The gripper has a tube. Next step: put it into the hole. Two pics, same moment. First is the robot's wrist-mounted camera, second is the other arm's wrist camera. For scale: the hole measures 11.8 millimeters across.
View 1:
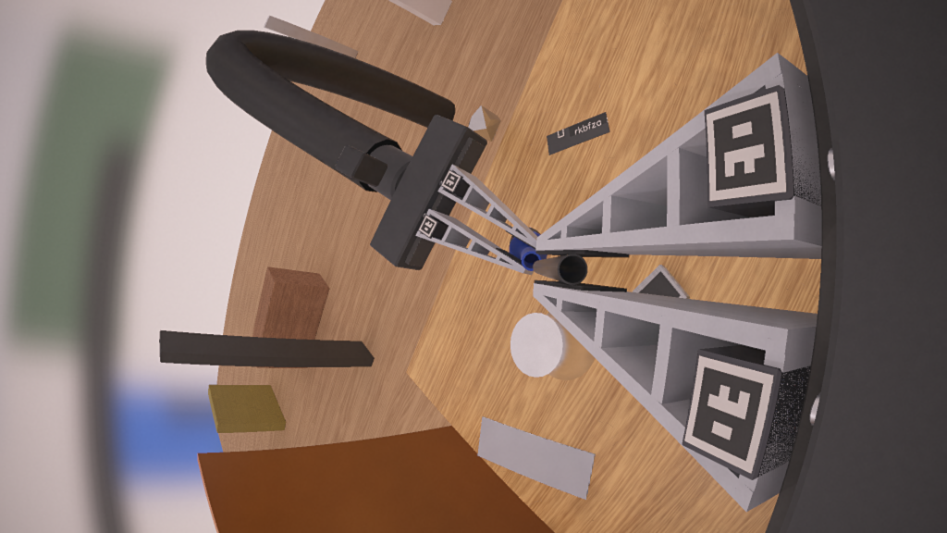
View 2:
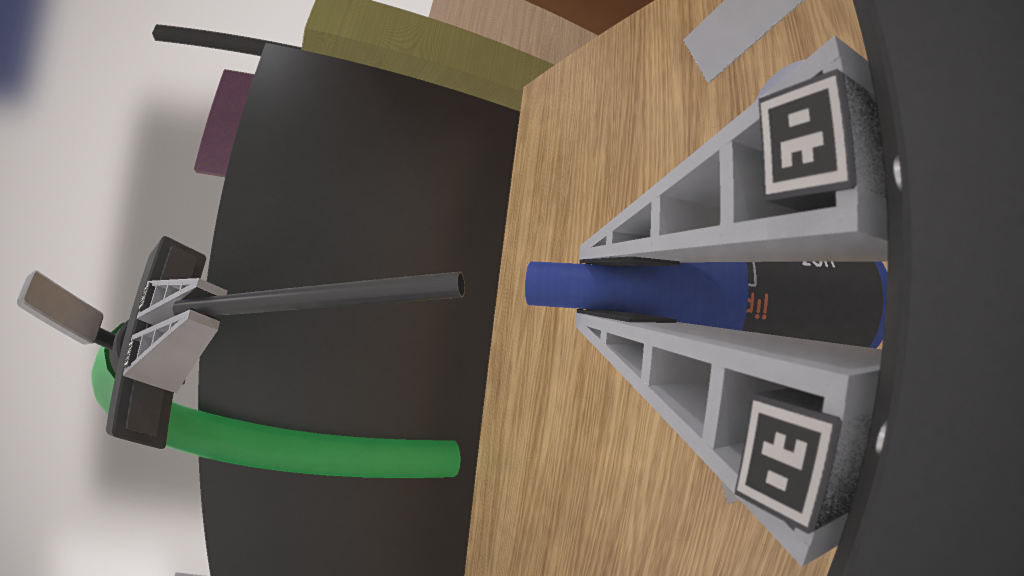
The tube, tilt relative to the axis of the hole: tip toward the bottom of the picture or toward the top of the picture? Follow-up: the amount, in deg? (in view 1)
Down, 9°

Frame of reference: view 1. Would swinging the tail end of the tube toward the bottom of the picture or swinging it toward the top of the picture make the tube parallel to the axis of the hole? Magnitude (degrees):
Down, 9°

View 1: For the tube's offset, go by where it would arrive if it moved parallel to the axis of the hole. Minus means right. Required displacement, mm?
5 mm

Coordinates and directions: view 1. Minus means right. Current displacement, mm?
-5 mm
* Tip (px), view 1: [539, 267]
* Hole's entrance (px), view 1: [531, 261]
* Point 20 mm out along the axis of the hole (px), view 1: [532, 265]
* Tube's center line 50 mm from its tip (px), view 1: [545, 267]
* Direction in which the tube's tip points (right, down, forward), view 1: [0.10, 0.00, 1.00]
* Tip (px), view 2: [461, 284]
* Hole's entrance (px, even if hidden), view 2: [529, 283]
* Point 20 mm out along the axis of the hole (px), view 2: [474, 280]
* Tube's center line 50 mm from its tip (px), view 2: [345, 294]
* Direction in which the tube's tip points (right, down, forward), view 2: [0.98, -0.08, -0.16]
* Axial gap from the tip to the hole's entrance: 27 mm
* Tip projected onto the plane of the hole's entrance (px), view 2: [531, 288]
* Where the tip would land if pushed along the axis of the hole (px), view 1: [537, 261]

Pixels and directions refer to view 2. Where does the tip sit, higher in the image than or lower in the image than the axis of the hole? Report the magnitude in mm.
Lower, 2 mm

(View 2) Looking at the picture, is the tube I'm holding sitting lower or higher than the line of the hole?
lower
